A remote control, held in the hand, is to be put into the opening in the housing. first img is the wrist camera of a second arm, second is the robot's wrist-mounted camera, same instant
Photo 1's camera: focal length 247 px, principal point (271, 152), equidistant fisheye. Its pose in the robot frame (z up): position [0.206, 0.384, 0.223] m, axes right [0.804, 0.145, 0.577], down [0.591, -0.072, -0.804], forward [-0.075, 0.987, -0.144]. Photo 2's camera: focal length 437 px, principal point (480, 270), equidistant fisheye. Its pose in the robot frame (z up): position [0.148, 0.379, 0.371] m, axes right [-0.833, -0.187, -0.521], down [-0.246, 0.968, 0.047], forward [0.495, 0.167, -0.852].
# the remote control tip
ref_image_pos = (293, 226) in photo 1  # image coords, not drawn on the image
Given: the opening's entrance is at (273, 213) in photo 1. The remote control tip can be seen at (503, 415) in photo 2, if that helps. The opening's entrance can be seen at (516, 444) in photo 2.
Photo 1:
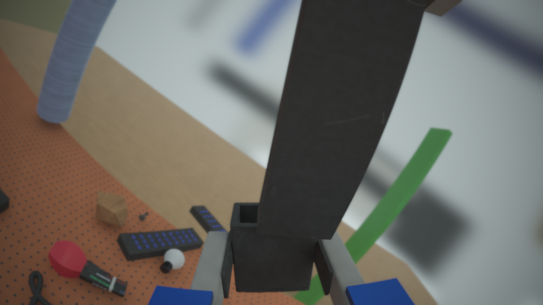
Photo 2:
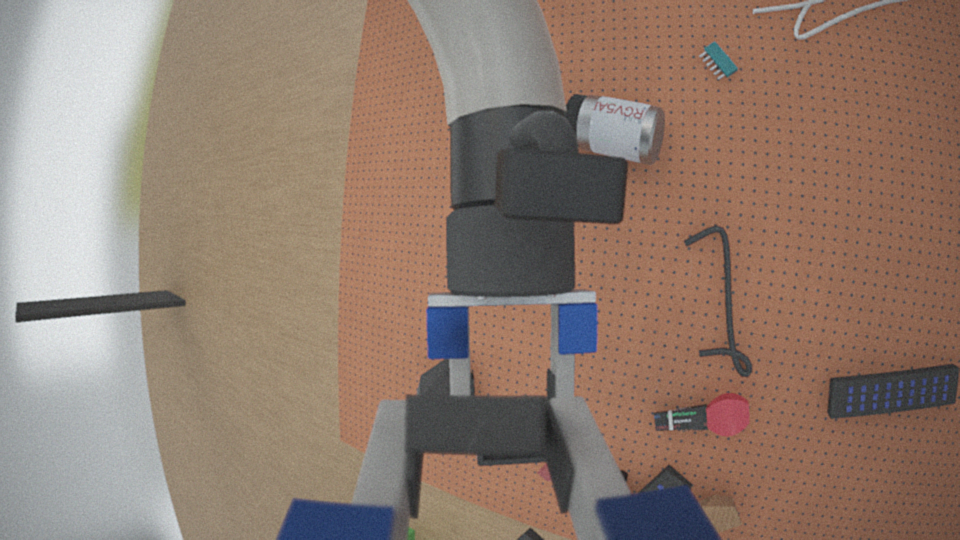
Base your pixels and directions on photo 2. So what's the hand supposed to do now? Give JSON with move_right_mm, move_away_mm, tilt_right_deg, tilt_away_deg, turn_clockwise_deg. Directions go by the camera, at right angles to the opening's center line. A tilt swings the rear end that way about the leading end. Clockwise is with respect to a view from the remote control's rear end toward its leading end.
{"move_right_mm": 1.2, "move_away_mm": 19.2, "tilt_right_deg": 3, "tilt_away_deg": 18, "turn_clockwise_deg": -1}
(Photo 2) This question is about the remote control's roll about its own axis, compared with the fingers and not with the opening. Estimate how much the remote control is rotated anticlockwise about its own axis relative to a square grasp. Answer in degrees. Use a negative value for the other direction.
-1.3
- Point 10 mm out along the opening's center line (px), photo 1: (274, 195)
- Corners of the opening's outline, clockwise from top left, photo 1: (239, 205), (305, 204), (311, 221), (237, 222)
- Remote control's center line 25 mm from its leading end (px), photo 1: (309, 181)
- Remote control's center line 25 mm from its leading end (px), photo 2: (500, 416)
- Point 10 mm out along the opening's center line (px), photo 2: (518, 451)
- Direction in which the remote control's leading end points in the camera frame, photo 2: [0.10, 0.31, 0.95]
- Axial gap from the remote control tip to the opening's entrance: 4 mm
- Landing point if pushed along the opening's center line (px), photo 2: (502, 413)
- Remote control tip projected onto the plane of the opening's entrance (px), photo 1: (292, 233)
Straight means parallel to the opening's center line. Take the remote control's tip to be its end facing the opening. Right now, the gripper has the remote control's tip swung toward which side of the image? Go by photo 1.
Left
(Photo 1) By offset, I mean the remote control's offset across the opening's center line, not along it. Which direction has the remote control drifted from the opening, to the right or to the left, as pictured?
It has drifted to the right.
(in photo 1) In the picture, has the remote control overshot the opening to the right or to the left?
It has overshot to the right.
